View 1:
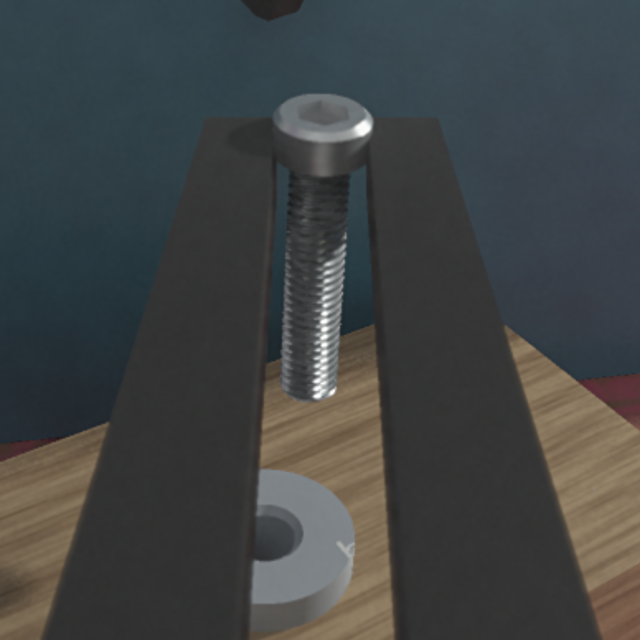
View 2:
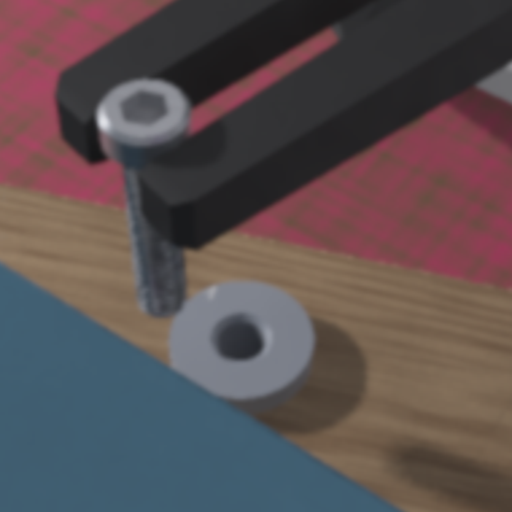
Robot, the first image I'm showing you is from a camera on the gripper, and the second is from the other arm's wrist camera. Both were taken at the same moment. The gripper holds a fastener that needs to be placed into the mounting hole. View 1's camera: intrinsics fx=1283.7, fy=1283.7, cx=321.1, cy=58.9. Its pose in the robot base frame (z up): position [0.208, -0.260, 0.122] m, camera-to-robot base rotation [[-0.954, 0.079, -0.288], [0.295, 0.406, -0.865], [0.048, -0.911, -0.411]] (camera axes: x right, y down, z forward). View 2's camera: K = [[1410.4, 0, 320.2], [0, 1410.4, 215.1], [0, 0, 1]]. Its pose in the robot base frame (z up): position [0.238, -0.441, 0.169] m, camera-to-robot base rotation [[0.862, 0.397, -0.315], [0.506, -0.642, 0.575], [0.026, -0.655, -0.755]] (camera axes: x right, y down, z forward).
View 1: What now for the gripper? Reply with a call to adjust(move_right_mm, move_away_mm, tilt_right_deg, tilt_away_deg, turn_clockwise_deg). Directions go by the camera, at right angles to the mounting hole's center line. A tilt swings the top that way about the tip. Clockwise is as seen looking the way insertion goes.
adjust(-3.7, -8.7, 0, 0, 0)
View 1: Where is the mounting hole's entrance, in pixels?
(265, 532)
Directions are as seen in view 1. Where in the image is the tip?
(308, 385)
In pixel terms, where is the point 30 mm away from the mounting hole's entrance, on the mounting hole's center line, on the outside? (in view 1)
(274, 282)
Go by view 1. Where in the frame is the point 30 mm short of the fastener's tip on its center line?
(322, 127)
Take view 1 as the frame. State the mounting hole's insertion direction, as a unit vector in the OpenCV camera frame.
[-0.05, 0.91, 0.41]
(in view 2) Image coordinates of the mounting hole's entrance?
(241, 337)
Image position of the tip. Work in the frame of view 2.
(162, 299)
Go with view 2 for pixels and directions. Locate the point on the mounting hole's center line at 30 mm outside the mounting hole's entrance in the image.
(237, 175)
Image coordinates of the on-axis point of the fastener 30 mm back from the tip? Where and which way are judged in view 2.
(145, 118)
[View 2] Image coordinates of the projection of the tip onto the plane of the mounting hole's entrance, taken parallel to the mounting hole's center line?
(168, 356)
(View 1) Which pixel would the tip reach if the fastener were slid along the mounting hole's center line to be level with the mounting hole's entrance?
(303, 473)
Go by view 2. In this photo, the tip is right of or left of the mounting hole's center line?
left
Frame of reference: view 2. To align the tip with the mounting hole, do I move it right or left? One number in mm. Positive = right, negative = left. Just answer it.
9
